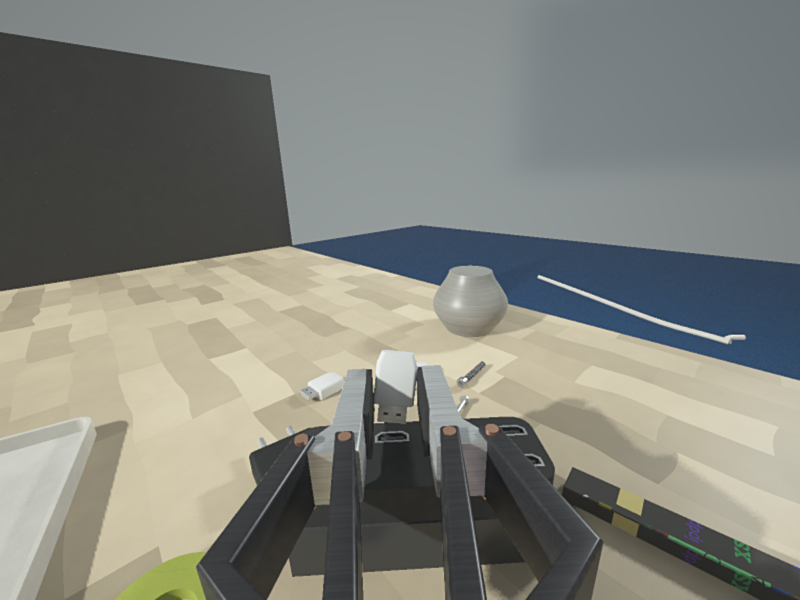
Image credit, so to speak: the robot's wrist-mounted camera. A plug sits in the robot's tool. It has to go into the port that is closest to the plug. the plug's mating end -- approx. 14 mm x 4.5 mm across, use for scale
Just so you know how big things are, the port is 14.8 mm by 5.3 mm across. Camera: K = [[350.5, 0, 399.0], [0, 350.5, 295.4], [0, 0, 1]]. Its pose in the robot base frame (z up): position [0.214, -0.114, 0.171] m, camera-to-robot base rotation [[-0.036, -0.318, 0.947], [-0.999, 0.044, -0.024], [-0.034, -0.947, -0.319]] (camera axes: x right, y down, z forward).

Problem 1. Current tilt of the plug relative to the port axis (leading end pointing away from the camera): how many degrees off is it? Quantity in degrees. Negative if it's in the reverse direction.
-20
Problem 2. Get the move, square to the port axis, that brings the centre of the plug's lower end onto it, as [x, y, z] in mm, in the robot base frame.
[0.2, 0.0, 0.0]
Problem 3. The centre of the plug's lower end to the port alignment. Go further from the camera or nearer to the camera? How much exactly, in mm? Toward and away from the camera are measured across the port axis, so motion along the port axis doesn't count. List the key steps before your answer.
Leading end at x=391, y=421, port at x=392, y=436
Gap along the axis ≈ 9.3 mm
Pushed straight in, it lands at x=391, y=436
Its miss has a component of 0.2 px nearer to the camera
Scale that way ≈ 1.4 px/mm
Offset = 0.2 / 1.4 = 0.1 mm
So: 0.1 mm further
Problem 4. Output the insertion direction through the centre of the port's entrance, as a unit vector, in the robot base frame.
[0.00, 0.00, -1.00]
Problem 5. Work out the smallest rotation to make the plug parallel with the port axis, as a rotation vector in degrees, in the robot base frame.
[-8, -20, 0]
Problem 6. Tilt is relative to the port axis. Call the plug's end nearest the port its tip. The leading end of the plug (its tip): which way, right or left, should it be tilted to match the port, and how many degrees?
Right, 9°
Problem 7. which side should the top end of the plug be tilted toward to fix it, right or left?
left
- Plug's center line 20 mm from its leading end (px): x=395, y=380
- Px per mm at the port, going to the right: 2.0
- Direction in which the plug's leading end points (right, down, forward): [-0.10, 0.99, -0.02]
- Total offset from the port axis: 0.2 mm
